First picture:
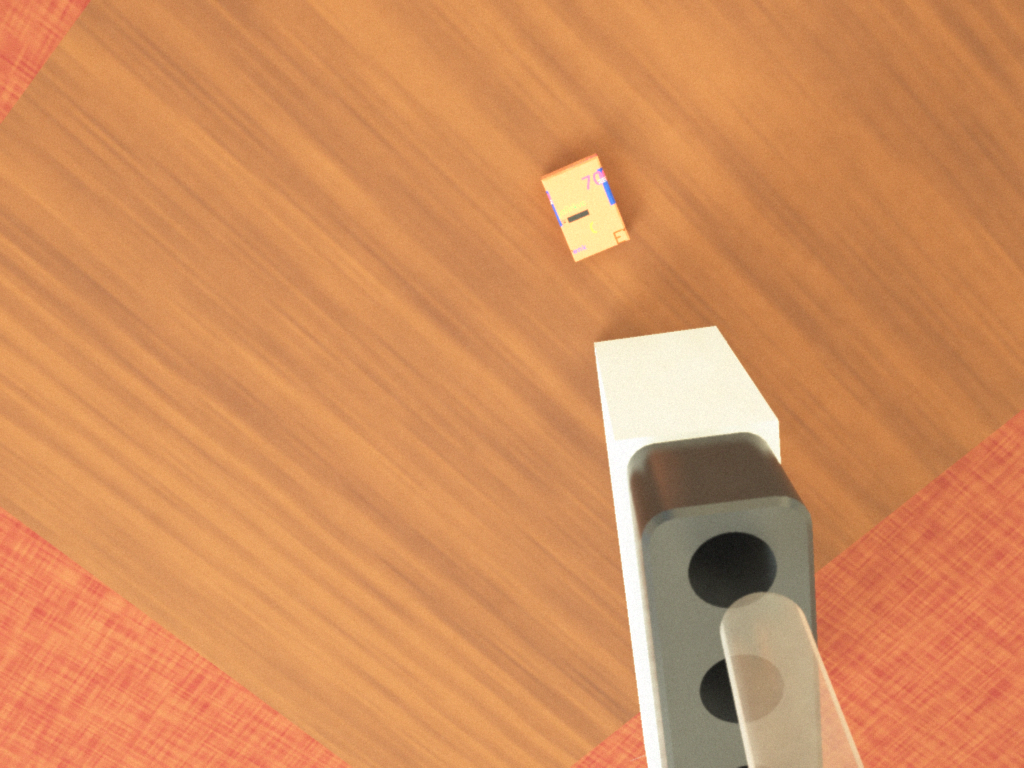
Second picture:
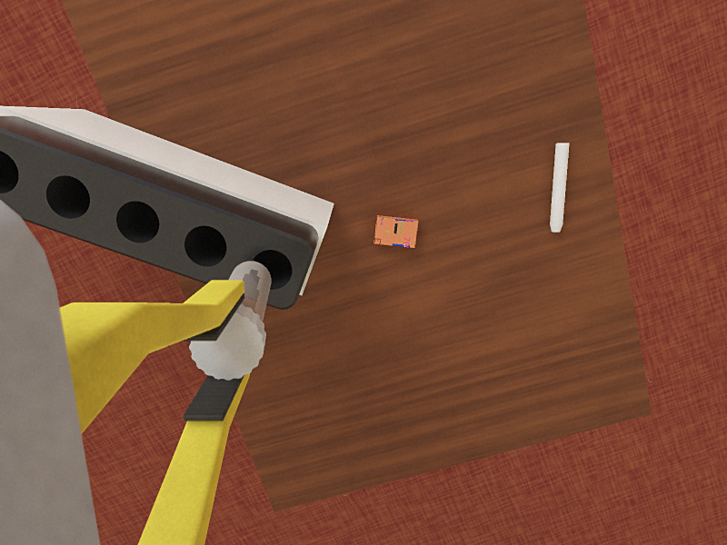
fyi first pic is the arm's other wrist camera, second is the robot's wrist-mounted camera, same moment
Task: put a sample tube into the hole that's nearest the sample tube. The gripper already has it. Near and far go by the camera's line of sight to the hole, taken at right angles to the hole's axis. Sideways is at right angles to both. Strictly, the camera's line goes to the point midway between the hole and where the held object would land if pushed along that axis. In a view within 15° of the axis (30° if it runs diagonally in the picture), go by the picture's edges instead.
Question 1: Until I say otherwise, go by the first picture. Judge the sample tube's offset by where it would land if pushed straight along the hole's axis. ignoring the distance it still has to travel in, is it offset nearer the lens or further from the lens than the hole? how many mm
further from the lens, 6.3 mm
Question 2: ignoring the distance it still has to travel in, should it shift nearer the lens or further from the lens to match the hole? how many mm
nearer the lens, 6.3 mm
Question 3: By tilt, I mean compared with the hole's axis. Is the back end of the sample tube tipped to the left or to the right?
left
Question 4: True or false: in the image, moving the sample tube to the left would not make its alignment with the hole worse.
True
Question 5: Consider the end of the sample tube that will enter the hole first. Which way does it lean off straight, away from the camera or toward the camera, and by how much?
Away from the camera, 6°
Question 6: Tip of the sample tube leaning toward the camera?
No
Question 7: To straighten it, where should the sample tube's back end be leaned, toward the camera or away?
It should be leaned away from the camera.
